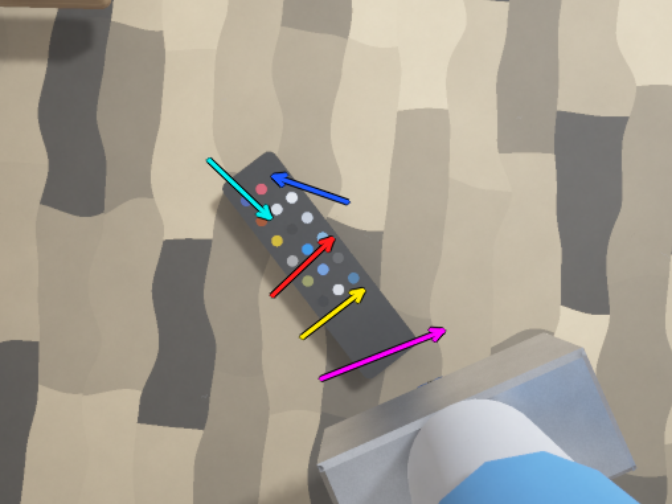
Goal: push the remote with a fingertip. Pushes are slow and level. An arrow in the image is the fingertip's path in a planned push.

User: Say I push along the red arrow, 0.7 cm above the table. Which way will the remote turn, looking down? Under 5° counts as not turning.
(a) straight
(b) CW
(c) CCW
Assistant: b
